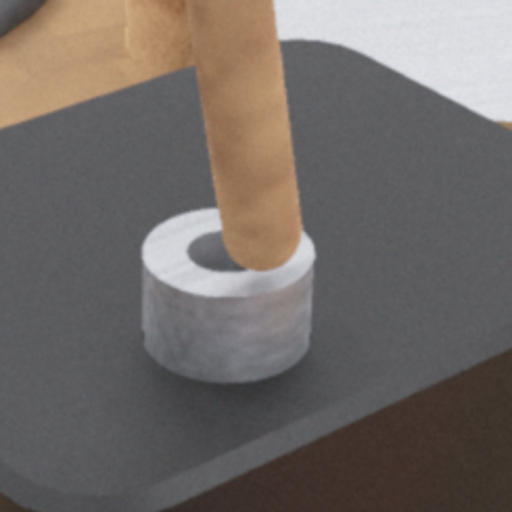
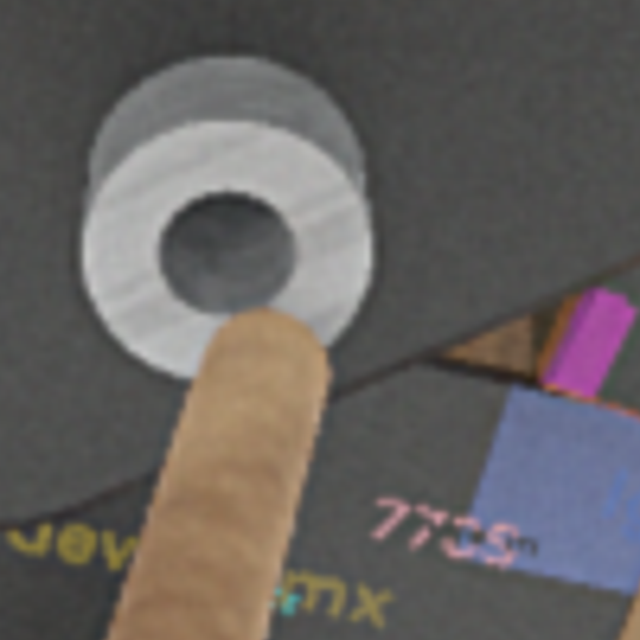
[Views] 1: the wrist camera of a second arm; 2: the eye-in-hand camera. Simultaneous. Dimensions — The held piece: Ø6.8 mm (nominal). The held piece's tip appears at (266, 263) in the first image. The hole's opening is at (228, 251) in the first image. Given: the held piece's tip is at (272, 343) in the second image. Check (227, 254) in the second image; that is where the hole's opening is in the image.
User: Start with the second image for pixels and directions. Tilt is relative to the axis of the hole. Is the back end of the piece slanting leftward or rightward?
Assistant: It slants leftward.
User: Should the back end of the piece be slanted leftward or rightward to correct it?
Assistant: It should be slanted rightward.
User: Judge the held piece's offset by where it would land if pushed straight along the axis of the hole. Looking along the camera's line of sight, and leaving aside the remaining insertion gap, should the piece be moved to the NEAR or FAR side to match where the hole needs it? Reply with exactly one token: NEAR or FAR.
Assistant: NEAR
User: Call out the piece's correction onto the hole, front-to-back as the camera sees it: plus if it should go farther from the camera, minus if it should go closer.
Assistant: -5 mm
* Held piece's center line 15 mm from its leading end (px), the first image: (245, 110)
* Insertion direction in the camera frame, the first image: [0.01, 0.78, 0.63]
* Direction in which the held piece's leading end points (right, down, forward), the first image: [0.16, 0.74, 0.66]
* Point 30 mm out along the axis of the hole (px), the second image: (232, 541)
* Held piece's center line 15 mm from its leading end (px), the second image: (231, 485)
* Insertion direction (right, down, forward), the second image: [0.02, -0.50, 0.87]
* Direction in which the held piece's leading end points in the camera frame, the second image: [0.18, -0.51, 0.84]
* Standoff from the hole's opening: 1 mm
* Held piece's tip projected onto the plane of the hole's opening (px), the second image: (272, 333)
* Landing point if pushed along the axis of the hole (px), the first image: (266, 275)
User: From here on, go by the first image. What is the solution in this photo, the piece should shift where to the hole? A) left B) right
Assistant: A
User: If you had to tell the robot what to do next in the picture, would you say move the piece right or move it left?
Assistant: I'd say move it left.
